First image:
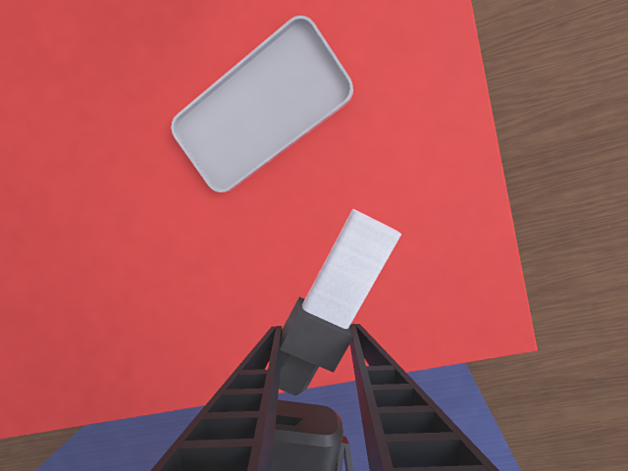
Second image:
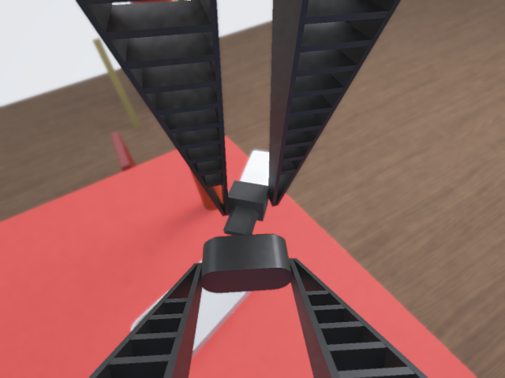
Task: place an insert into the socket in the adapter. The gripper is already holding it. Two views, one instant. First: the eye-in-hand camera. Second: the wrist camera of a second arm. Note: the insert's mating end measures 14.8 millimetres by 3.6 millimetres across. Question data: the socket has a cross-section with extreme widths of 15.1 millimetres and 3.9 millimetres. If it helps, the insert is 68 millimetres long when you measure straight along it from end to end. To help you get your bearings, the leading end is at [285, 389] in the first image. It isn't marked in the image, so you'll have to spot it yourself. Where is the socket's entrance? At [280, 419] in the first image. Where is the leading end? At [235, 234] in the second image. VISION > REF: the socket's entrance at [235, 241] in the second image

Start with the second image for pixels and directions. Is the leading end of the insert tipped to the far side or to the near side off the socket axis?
near side
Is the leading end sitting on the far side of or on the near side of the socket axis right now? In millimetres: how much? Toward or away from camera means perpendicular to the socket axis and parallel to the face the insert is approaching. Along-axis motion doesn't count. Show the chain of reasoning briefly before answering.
The second image: leading end at [235, 234], socket at [235, 241]
The first image: leading end at [285, 389], socket at [280, 419]
Let g be the gap along the axis, d the offset away from the second image's camera, and s the offset to the right in the second image
s ≈ 0.2 mm
In the second image it looks 3.2 mm out along the axis: 0.81 g - 0.58 d = 3.2
In the first image it looks 9.8 mm out along the axis: 0.73 g + 0.68 d + 0.05 s = 9.8
Solving: g = 8.1 mm, d = 5.7 mm
So: 5.7 mm to the far side
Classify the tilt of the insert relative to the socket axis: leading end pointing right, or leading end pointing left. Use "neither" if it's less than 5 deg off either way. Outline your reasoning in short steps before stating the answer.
Leading end at [235, 234]
50 mm back along its center line: [258, 172]
If it were straight, that would be at [233, 167]
The difference has a component of 25.0 px right
At about 1.65 px/mm, that's 25.0 / 1.65 = 15.2 mm
Its back end leans asin(15.2 / 50) = 18° that way, so its leading end points left
So: left
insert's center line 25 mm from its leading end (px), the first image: [316, 331]
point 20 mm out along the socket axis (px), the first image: [288, 370]
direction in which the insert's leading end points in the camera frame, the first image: [-0.45, 0.87, 0.19]
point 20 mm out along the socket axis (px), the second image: [234, 207]
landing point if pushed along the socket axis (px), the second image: [236, 248]
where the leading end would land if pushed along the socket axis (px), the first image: [282, 407]
